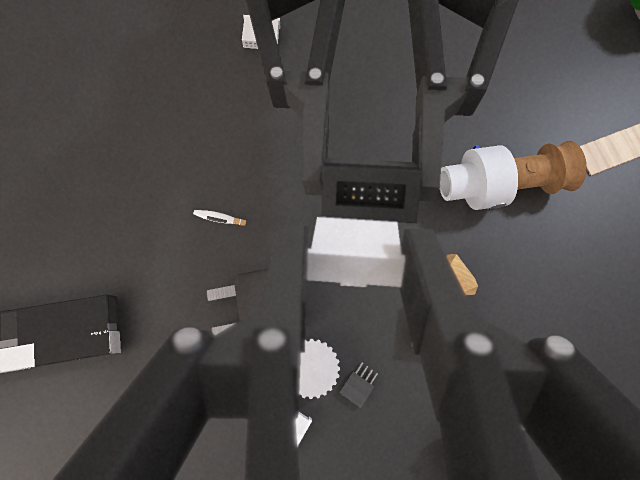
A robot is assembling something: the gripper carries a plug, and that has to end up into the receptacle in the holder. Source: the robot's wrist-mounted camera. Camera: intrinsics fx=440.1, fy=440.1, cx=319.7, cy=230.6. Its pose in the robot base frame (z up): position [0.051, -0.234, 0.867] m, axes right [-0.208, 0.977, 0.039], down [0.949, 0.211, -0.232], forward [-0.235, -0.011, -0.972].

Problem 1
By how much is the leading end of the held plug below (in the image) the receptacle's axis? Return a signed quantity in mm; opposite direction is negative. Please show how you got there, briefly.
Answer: Leading end at (356, 231), receptacle at (370, 194)
Gap along the axis ≈ 24.6 mm
Pushed straight in, it lands at (355, 212)
Its miss has a component of 17.9 px down in the image
Scale that way ≈ 2.74 px/mm
Offset = 17.9 / 2.74 = 6.5 mm
Final answer: +6.5
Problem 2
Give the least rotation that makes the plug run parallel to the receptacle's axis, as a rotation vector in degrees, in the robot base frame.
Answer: [2, -15, -1]
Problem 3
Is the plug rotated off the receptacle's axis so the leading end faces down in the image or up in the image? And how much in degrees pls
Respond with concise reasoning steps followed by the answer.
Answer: Leading end at (356, 231)
20 mm back along its center line: (354, 269)
If it were straight, that would be at (356, 252)
The difference has a component of 18.4 px down in the image
At about 3.57 px/mm, that's 18.4 / 3.57 = 5.2 mm
Its rear end leans asin(5.2 / 20) = 15° that way, so its leading end points up in the image
Final answer: up, 15°
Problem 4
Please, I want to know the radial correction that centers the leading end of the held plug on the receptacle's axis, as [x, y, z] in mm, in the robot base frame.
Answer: [-6.4, 3.8, 3.7]
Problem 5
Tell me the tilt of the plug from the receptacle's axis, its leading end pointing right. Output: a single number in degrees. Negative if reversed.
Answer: +1
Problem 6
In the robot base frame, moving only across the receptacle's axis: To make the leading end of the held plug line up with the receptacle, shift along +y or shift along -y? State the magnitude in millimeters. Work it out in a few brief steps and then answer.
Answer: Move right ≈ 5.2 mm, along [-0.17, 0.98, 0.10]
Move down in the image ≈ -6.5 mm, along [0.85, 0.20, -0.49]
y: 5.2 × 0.98 + -6.5 × 0.2 = 3.8 mm
Final answer: +y, 3.8 mm
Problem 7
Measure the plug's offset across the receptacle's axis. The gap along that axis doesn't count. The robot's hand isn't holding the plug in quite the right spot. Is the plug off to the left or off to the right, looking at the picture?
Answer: It's off to the left.
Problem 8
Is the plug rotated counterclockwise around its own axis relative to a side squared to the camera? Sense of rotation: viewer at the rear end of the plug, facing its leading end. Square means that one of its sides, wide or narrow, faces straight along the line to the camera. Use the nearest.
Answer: no
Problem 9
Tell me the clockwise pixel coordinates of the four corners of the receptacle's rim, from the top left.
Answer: (336, 180), (406, 184), (404, 209), (335, 205)
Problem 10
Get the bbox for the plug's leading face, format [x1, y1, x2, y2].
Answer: [316, 216, 397, 245]
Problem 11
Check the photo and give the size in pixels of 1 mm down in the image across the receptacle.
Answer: 2.8
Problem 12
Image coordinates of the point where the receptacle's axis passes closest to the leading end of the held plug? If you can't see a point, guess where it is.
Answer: (373, 210)
